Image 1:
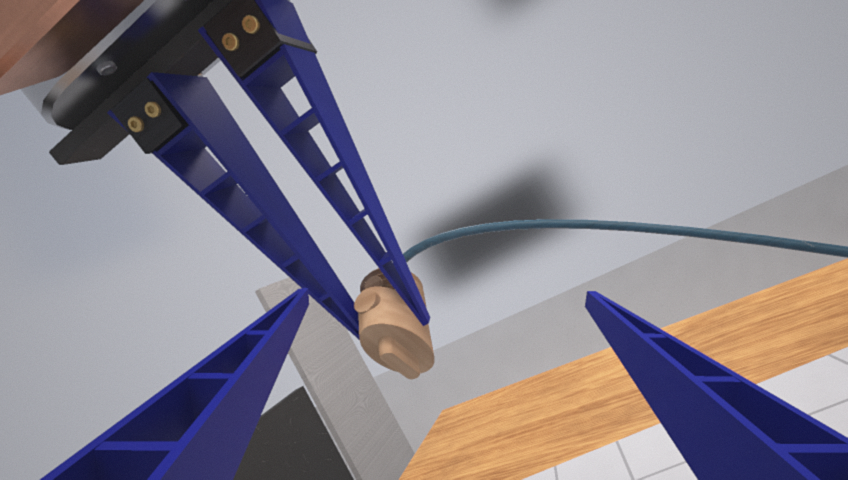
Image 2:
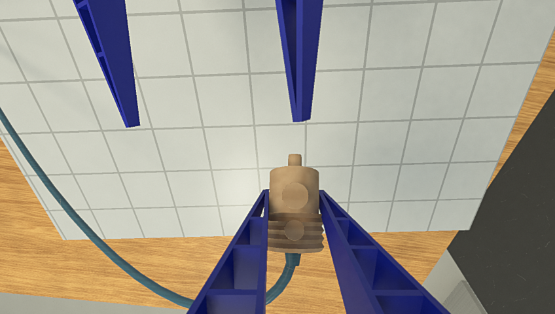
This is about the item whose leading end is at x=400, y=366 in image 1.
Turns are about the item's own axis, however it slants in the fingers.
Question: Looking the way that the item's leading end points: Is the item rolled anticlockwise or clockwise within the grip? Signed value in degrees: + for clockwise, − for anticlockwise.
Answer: -3
